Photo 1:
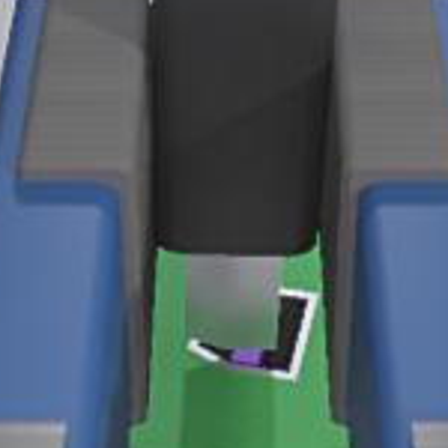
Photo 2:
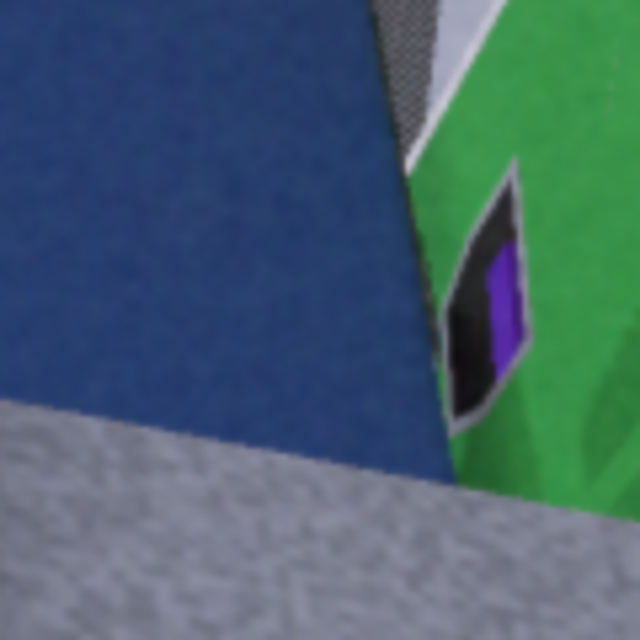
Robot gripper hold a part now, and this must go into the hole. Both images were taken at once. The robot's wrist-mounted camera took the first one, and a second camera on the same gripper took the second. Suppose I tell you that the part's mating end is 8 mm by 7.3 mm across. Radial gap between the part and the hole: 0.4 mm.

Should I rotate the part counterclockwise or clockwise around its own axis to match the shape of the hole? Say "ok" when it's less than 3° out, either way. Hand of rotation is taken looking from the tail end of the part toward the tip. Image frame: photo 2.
clockwise
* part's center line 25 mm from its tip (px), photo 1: (240, 65)
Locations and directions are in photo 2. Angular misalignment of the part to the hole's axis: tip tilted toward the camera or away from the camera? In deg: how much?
away, 0.5°
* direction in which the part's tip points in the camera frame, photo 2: [0.96, 0.24, 0.15]
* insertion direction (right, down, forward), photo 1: [0.00, 0.81, 0.59]
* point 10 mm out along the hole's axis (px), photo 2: (259, 266)
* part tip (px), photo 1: (230, 315)
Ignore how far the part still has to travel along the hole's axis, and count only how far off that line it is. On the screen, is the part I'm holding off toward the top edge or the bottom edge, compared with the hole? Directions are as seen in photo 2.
bottom
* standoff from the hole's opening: 3 mm
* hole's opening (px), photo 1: (252, 327)
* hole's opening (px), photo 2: (483, 311)
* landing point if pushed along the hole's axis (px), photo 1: (230, 342)
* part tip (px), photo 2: (404, 355)
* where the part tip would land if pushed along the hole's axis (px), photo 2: (474, 369)
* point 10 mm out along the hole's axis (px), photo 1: (253, 238)
